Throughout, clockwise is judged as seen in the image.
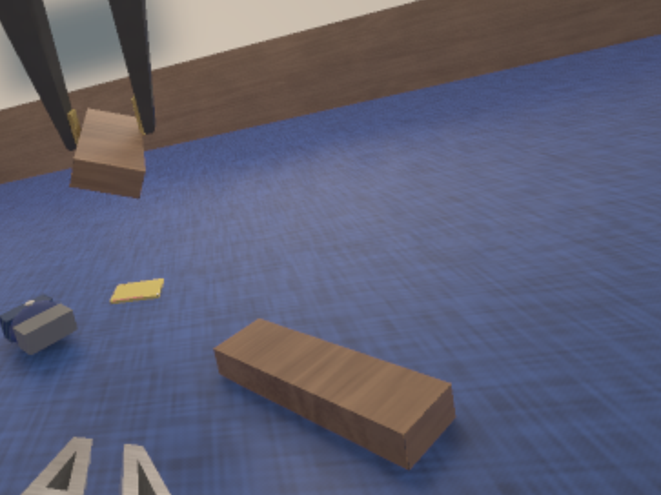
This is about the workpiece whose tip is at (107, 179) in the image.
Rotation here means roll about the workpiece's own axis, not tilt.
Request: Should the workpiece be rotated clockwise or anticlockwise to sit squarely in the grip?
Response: anticlockwise
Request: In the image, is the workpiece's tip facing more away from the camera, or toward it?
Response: toward
